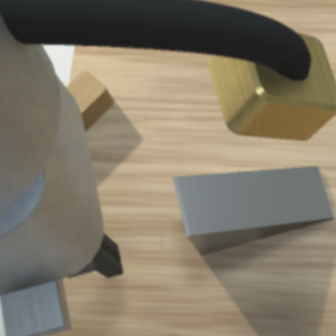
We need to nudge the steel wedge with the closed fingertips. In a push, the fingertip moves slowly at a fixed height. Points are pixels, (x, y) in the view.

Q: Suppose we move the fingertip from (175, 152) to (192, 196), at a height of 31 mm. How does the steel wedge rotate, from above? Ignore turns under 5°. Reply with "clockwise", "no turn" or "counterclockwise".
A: counterclockwise
